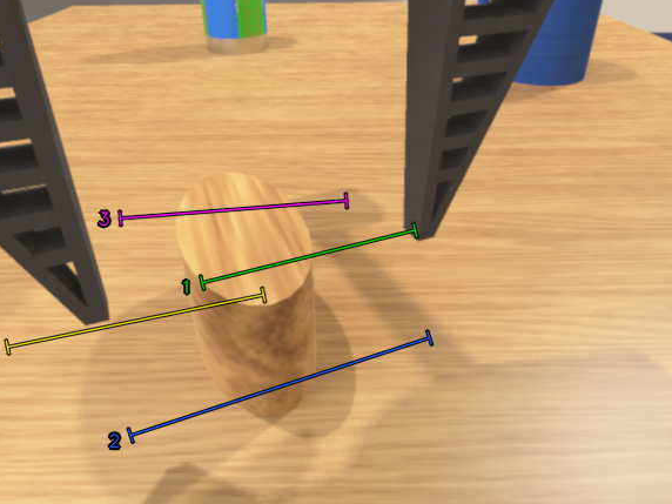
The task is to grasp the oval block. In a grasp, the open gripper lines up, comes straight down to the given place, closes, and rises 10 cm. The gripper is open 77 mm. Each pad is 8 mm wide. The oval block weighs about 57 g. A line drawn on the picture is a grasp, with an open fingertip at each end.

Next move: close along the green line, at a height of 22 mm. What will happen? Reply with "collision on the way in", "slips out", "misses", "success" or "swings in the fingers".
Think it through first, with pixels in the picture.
Open fingertips: (202, 282) and (415, 230)
Way in: a finger hits the oval block at (179, 246).
Answer: collision on the way in
